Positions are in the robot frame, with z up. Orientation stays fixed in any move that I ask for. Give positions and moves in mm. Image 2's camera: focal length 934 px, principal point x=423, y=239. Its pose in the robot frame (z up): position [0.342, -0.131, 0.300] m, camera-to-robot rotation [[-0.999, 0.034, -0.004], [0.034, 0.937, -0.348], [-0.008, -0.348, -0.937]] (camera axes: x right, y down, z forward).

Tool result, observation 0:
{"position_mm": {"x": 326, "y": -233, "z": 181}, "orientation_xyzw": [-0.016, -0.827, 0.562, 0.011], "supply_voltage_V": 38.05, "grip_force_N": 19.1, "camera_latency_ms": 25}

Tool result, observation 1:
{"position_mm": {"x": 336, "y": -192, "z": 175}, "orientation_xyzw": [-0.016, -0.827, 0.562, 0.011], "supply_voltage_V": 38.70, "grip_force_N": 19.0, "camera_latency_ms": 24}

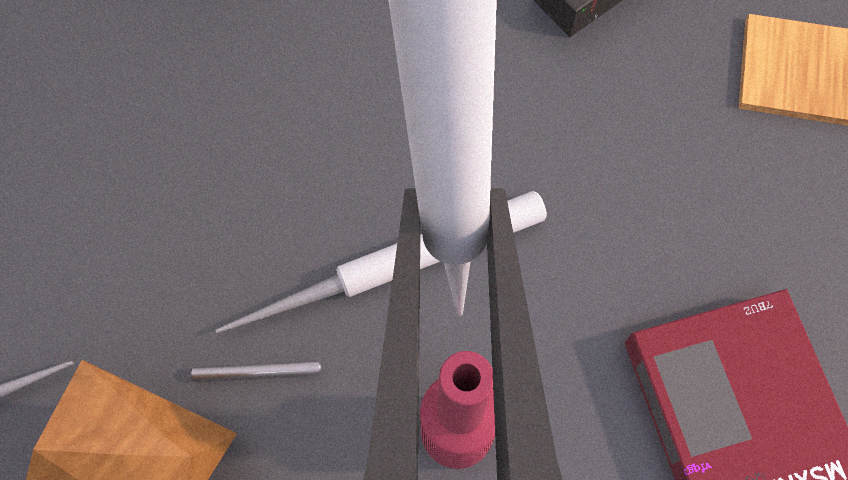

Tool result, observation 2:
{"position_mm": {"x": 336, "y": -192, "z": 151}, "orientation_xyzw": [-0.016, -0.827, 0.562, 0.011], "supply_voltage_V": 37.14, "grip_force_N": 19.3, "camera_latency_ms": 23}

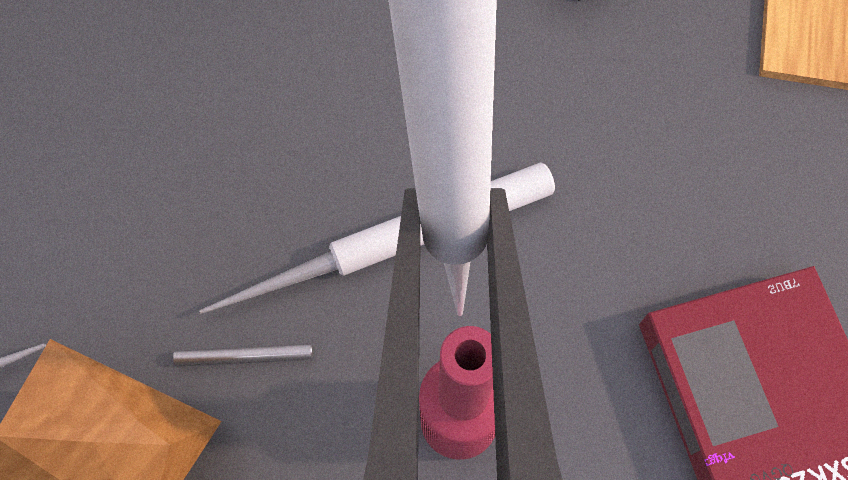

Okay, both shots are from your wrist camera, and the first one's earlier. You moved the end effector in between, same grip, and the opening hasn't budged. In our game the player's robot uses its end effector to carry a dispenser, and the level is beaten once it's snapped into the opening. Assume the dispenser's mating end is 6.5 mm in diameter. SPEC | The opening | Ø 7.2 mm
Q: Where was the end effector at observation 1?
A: {"x": 336, "y": -192, "z": 175}
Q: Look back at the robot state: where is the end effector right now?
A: {"x": 336, "y": -192, "z": 151}
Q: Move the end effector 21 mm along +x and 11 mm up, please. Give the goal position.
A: {"x": 357, "y": -192, "z": 162}
